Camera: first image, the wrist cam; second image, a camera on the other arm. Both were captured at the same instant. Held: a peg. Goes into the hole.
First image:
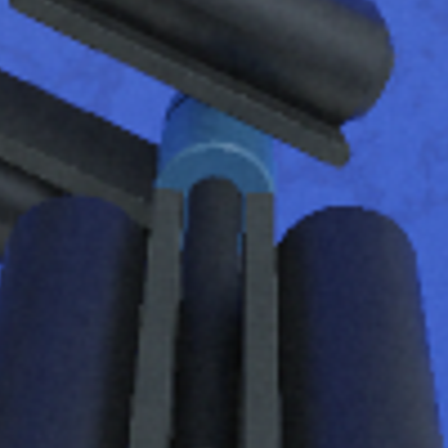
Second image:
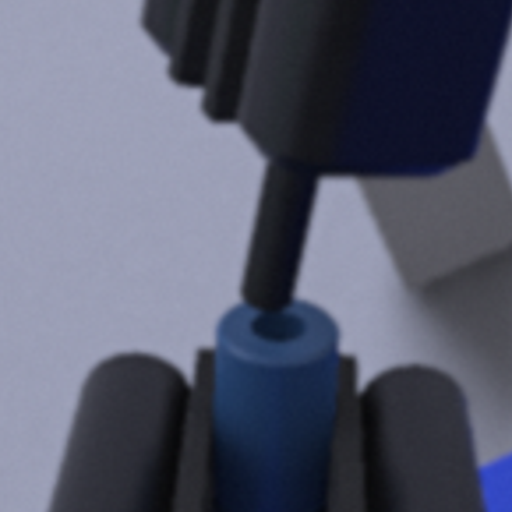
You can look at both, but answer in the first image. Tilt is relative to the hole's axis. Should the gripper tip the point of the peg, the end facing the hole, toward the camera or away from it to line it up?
Away from it
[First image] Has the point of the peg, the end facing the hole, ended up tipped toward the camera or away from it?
Toward the camera
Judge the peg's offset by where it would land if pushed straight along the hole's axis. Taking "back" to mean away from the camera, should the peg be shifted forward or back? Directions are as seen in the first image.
back
